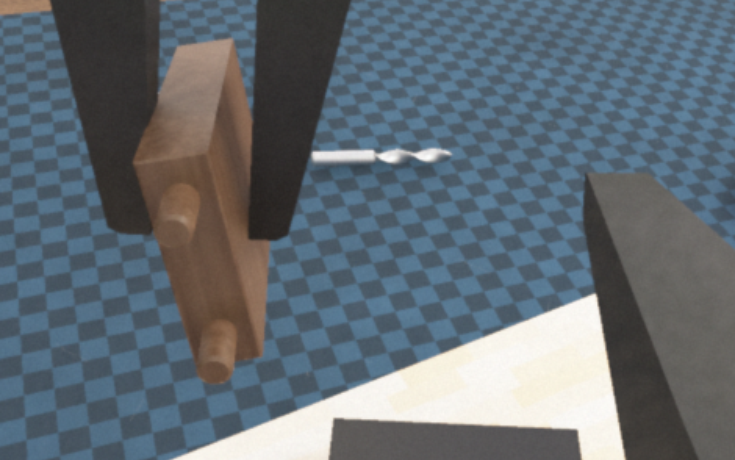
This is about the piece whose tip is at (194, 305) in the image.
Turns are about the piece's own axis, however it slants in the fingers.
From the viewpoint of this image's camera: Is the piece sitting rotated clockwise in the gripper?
No

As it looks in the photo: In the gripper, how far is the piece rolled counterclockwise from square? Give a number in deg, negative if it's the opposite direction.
14

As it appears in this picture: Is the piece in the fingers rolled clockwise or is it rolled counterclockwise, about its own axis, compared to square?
Counterclockwise

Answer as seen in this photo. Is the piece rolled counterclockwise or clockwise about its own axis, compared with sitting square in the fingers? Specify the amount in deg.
14 degrees counterclockwise
